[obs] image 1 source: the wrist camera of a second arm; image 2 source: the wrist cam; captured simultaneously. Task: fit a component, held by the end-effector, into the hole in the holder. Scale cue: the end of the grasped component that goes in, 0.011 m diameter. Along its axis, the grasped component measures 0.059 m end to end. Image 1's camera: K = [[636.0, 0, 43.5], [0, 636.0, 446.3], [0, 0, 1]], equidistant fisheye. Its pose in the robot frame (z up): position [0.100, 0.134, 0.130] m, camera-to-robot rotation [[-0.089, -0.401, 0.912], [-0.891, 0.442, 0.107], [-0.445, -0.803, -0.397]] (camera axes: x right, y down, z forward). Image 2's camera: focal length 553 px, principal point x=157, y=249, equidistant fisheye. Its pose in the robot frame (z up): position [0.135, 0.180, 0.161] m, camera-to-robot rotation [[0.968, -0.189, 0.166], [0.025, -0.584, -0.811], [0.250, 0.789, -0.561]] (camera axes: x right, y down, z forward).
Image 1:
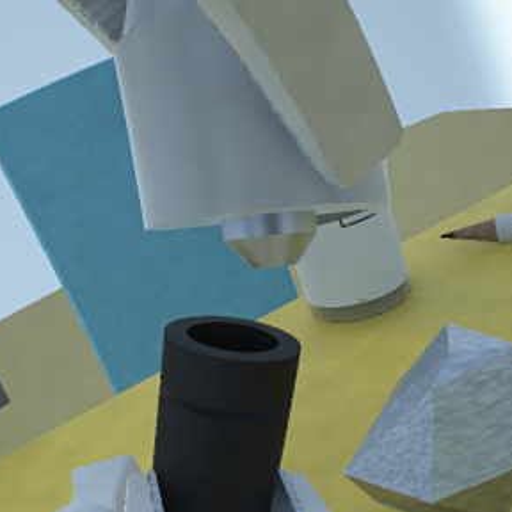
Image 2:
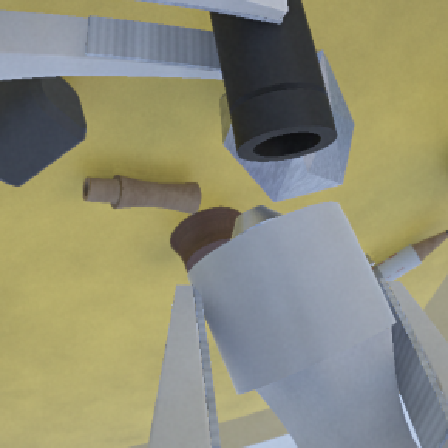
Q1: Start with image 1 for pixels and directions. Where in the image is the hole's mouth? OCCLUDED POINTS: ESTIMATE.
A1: x=232, y=336
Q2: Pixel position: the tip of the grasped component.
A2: x=275, y=266
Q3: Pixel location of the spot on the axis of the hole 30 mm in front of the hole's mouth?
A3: x=251, y=107
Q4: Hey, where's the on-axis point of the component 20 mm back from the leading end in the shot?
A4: x=247, y=97
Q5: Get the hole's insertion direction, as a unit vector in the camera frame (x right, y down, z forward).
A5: [0.00, 0.88, 0.48]
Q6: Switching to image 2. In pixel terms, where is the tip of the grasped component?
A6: x=250, y=213
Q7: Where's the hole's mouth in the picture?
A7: x=287, y=145
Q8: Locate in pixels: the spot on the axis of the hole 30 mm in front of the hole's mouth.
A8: x=317, y=311
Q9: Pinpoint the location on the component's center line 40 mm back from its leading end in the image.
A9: x=347, y=429
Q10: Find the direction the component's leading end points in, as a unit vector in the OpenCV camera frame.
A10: [-0.38, -0.89, 0.26]
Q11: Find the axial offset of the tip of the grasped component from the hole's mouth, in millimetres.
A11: 11.7 mm
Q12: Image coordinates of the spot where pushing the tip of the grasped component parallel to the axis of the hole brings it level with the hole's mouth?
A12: x=239, y=149
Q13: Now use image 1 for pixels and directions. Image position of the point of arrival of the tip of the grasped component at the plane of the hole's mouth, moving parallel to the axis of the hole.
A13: x=263, y=360
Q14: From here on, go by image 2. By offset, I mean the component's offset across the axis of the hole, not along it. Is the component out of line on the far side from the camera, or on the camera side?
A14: On the camera side, 2.9 mm.
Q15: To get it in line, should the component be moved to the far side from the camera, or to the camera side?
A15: To the far side from the camera, 2.9 mm.
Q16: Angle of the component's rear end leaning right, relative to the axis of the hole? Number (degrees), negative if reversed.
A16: 15.7
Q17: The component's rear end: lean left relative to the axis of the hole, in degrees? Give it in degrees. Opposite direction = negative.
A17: -15.7
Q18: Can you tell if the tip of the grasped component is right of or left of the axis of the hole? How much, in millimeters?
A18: left, 8.7 mm
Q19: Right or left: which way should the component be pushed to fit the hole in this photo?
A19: It should be pushed to the right.
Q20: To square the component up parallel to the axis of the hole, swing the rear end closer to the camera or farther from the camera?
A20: farther
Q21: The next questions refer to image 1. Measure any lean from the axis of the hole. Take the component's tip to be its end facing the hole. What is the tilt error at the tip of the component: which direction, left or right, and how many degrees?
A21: Right, 13.2°
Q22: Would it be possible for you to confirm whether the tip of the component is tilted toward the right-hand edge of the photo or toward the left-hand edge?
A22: It is tilted toward the right-hand edge.
